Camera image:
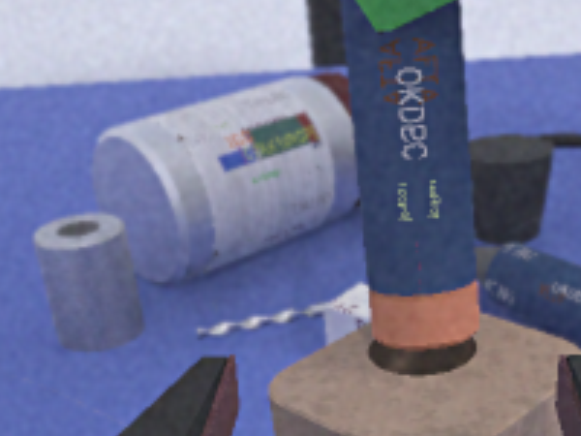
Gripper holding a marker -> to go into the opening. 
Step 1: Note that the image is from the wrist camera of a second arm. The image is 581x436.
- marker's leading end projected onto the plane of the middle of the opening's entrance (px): [427, 351]
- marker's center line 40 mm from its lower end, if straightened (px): [413, 85]
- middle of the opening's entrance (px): [422, 348]

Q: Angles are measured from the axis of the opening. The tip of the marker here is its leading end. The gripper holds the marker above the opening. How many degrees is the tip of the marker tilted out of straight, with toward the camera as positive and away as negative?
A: +11°

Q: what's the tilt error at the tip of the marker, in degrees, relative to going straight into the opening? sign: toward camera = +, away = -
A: +11°
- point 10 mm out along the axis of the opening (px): [419, 293]

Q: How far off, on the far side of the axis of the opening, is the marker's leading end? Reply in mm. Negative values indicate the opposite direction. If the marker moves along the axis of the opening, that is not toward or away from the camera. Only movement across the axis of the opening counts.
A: -1

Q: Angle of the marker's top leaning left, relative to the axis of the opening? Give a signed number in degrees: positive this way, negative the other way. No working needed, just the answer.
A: 1
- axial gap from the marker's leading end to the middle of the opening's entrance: 3 mm
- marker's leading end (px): [426, 334]
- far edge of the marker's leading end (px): [425, 321]
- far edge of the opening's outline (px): [421, 323]
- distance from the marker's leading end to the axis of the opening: 1 mm
